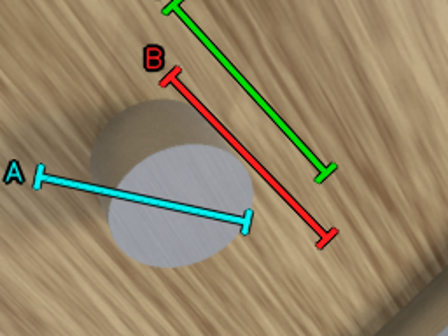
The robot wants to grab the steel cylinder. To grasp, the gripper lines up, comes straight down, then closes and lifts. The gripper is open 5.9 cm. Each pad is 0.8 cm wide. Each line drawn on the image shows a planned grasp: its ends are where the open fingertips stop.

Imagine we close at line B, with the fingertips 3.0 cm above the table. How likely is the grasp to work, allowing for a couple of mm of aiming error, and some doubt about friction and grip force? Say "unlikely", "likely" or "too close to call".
unlikely
